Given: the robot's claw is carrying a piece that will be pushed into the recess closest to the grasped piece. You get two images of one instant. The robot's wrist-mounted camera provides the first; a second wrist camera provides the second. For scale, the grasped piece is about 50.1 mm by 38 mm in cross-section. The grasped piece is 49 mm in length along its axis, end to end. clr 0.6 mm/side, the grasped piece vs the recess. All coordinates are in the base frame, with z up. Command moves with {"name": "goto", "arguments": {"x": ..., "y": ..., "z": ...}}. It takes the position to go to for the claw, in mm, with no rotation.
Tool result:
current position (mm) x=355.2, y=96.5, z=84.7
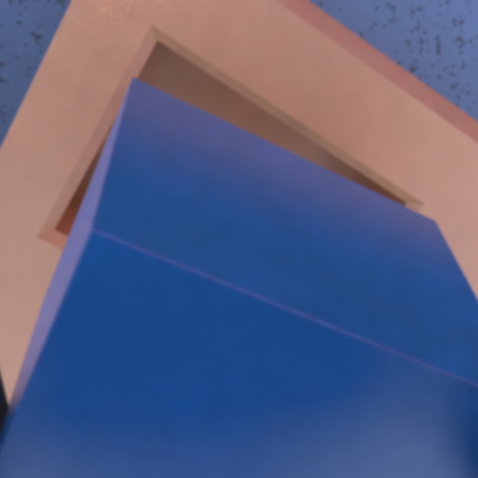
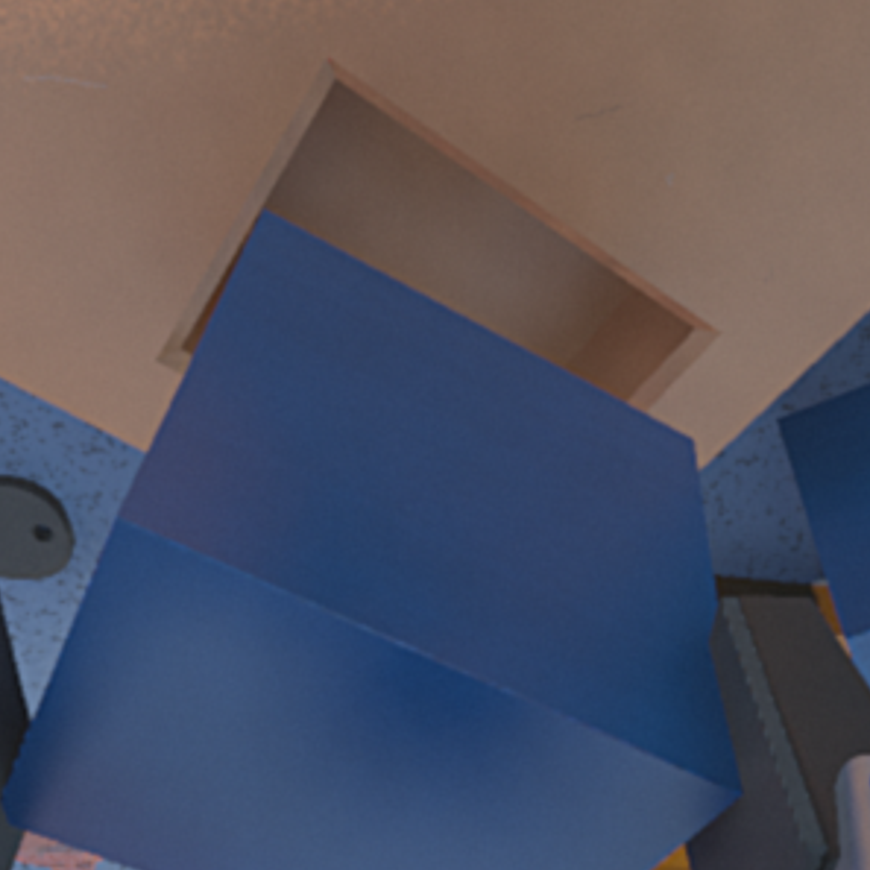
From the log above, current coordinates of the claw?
x=355.2, y=96.5, z=84.7
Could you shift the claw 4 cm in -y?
{"name": "goto", "arguments": {"x": 355.2, "y": 56.5, "z": 84.7}}
